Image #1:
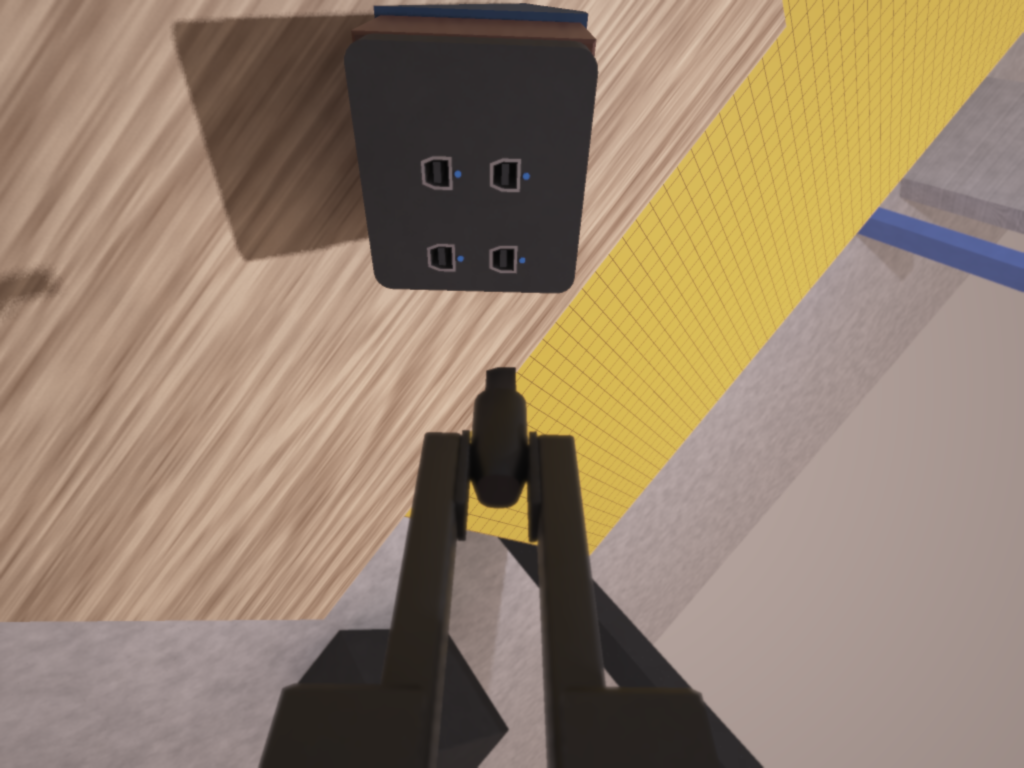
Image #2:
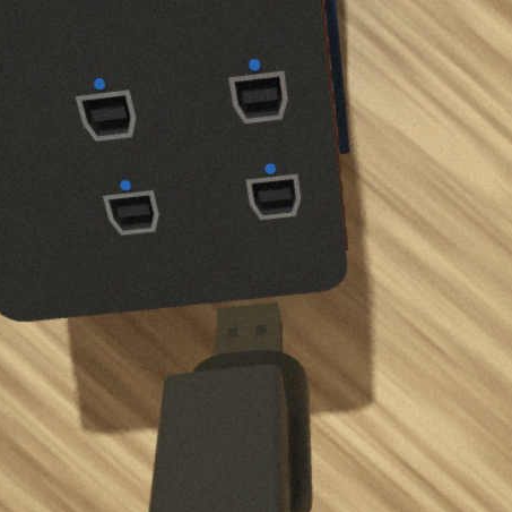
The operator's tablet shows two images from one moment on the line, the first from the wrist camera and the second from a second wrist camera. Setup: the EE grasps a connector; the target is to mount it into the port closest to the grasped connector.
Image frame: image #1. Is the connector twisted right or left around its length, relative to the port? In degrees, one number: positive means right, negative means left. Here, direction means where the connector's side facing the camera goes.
0
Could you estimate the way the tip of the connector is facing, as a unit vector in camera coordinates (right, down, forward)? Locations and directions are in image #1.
[0.00, -0.62, 0.78]
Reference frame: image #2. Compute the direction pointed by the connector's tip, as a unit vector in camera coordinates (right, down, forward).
[0.01, -0.63, 0.77]
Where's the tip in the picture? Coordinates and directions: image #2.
(251, 325)
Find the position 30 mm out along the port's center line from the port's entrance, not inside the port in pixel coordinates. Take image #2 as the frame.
(256, 182)
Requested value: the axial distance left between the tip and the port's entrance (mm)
67.2
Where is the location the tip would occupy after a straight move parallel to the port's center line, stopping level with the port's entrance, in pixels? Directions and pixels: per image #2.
(259, 97)
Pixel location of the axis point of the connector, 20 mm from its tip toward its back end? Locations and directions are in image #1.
(499, 434)
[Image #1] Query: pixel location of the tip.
(500, 379)
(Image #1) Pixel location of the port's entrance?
(503, 259)
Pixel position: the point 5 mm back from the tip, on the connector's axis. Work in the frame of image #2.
(251, 349)
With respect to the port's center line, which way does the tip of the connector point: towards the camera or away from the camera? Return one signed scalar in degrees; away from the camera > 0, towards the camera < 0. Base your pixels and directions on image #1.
0
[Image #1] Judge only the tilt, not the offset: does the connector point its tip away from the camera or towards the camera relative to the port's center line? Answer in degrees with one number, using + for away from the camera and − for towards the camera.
0
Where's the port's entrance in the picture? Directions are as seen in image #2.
(259, 98)
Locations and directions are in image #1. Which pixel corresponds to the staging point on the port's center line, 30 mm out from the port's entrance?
(502, 303)
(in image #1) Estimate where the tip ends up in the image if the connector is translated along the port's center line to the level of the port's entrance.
(503, 259)
